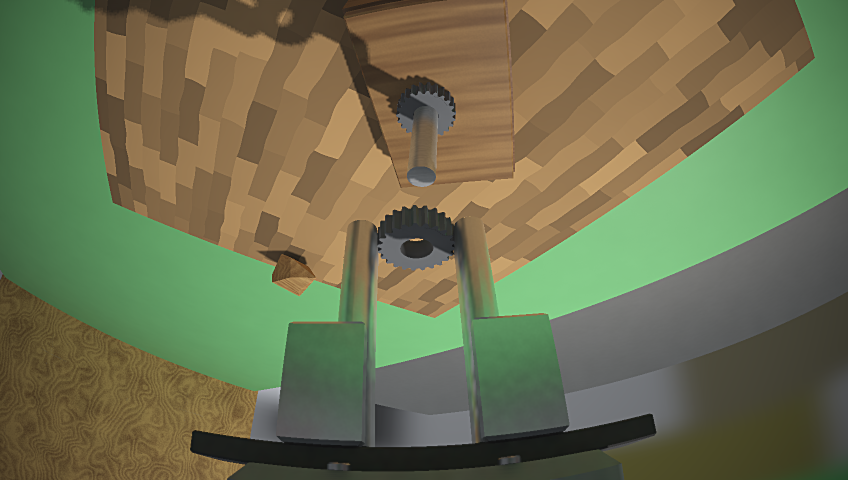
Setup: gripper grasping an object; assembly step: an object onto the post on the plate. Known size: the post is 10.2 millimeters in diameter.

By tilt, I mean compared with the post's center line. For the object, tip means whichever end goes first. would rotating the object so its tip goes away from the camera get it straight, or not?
no

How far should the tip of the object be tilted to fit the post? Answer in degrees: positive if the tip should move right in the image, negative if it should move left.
+5°

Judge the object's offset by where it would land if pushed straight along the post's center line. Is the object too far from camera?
Yes

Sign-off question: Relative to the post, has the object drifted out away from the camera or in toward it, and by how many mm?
Out away from the camera, 5.4 mm

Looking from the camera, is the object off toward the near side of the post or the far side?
Far side
